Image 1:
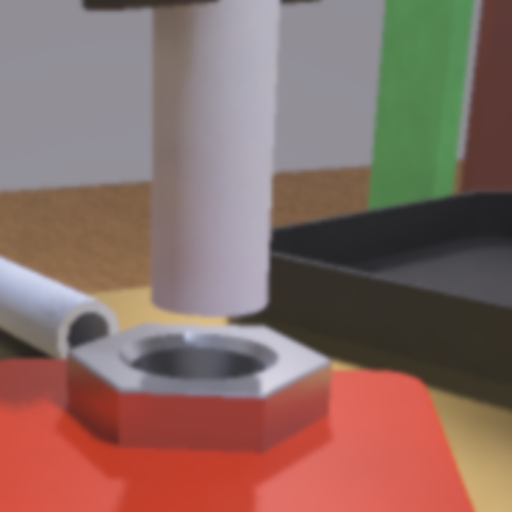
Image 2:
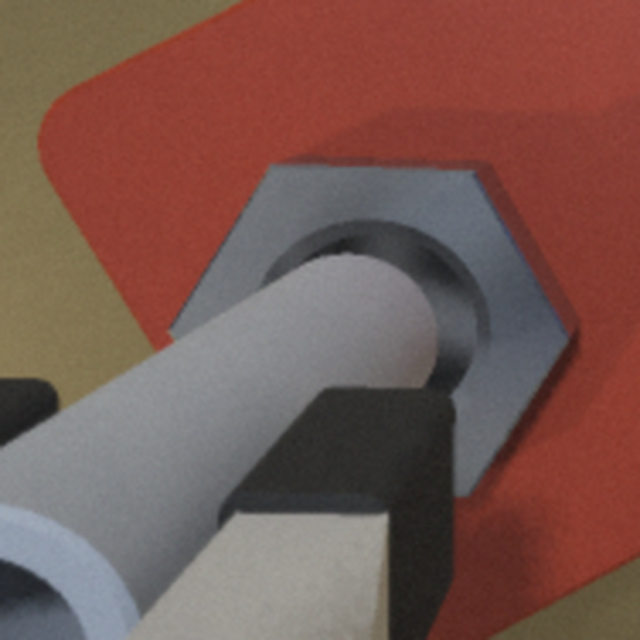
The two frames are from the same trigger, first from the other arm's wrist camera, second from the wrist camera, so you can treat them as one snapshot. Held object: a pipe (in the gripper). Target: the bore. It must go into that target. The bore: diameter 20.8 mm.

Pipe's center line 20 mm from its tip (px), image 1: (211, 162)
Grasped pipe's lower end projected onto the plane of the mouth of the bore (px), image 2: (371, 320)
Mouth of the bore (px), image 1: (198, 355)
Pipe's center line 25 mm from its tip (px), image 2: (263, 412)
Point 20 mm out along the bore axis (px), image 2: (311, 385)
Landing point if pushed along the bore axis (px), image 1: (206, 357)
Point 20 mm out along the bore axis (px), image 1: (202, 221)
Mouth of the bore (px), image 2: (371, 334)
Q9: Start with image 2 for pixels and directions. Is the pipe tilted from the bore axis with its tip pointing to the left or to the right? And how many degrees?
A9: 0°
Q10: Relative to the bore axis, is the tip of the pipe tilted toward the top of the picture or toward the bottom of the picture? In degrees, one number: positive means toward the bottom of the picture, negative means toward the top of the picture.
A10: 0
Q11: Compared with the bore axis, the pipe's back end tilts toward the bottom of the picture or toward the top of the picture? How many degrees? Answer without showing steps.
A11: 0°
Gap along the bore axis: 8.5 mm
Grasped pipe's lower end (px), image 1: (208, 301)
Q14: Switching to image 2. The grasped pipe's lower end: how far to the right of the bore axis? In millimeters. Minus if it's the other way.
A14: 0.1
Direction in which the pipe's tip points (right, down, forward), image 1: [0.00, 0.91, 0.41]
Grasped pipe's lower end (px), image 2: (348, 339)
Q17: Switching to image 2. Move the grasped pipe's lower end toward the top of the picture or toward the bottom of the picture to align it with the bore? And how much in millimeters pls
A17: 1.5 mm down
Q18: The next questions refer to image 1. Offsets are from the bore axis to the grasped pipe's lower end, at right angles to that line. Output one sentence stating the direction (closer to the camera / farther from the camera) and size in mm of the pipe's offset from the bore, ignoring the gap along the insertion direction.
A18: The pipe is 0.9 mm closer to the camera.
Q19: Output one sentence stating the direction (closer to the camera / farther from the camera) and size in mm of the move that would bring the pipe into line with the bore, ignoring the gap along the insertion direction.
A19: Move it 0.9 mm farther from the camera.
